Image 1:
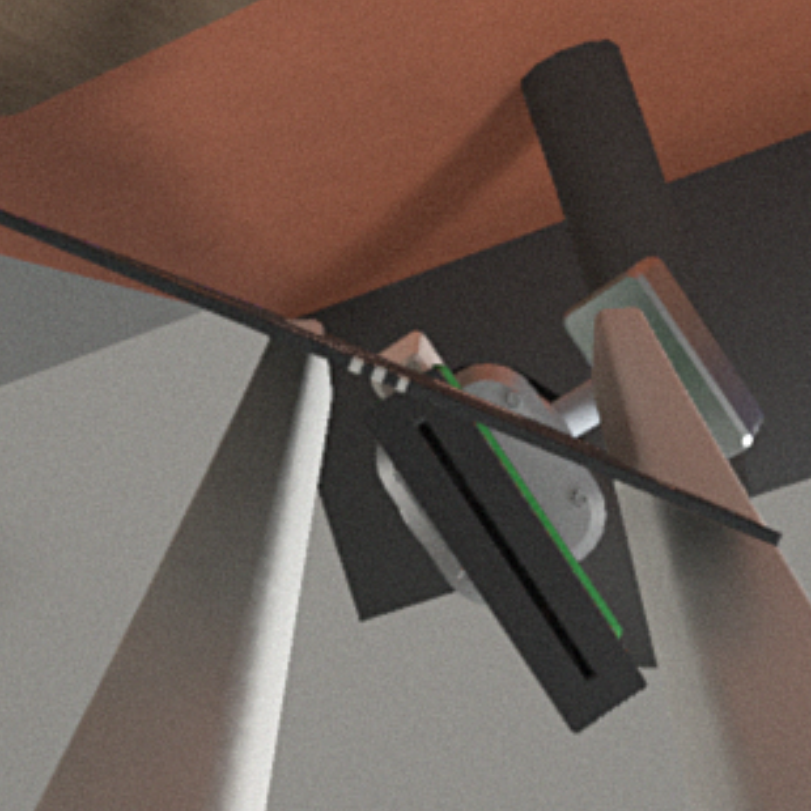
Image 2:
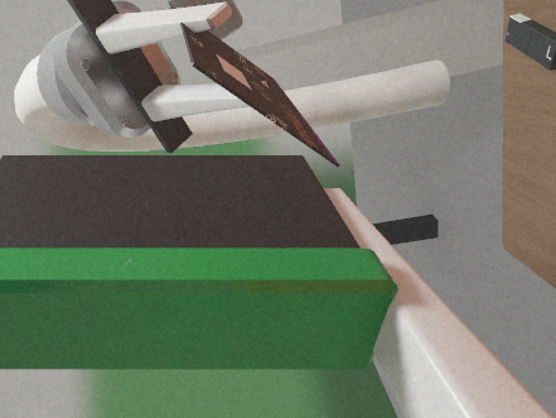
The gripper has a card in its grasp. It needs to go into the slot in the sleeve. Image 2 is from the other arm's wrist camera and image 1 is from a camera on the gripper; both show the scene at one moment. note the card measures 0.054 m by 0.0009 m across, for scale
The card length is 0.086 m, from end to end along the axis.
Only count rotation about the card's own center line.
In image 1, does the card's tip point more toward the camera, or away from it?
away

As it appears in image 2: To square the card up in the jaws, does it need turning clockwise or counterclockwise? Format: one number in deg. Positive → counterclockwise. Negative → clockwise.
-25
